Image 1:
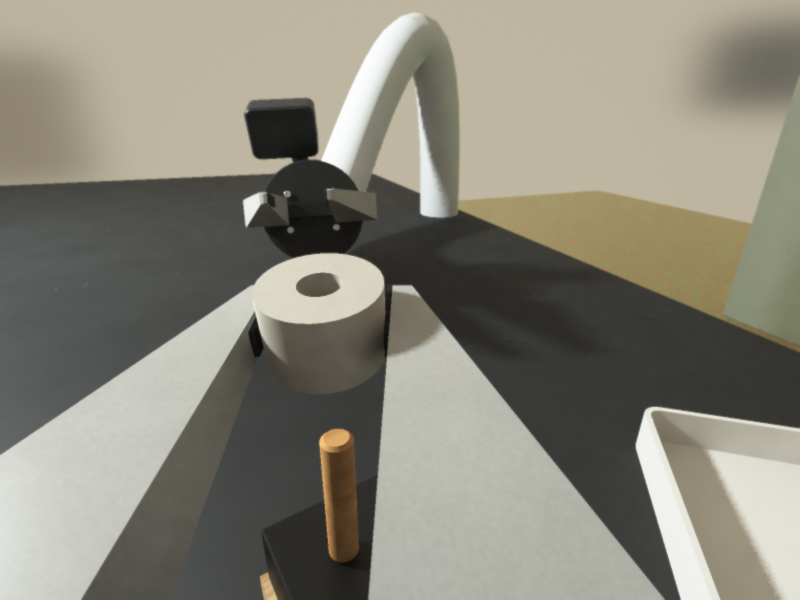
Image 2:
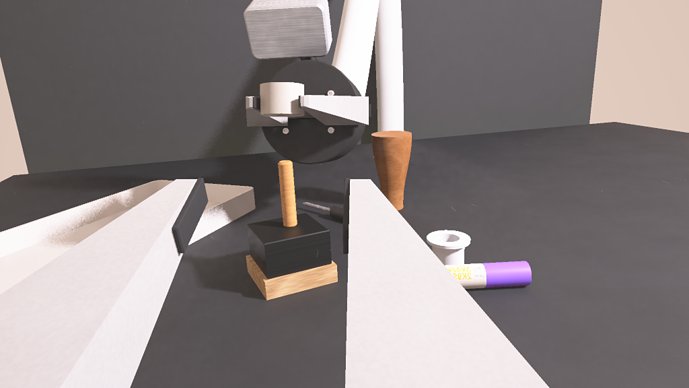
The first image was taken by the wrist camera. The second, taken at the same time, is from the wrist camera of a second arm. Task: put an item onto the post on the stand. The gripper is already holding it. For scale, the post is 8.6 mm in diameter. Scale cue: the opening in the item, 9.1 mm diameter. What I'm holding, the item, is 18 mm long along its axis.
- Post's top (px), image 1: x=336, y=437
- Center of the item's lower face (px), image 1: x=328, y=352
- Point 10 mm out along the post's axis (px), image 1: x=334, y=404
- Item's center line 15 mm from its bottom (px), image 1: x=320, y=295
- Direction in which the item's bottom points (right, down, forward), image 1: [0.01, 0.83, 0.56]
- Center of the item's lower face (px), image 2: x=282, y=115
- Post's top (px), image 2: x=285, y=161
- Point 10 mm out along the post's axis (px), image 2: x=283, y=144
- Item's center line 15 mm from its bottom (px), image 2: x=282, y=89
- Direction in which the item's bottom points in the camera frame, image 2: [0.01, 1.00, 0.10]
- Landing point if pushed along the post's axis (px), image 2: x=286, y=160
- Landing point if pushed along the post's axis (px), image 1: x=334, y=448
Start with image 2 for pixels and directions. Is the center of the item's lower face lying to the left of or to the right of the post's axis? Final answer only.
Right
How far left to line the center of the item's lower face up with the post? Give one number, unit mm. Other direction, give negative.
1
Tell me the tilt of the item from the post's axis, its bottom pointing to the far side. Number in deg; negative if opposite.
-10
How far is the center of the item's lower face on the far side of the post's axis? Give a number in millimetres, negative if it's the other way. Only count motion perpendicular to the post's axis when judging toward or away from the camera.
4
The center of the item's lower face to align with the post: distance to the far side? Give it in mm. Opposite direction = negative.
-4
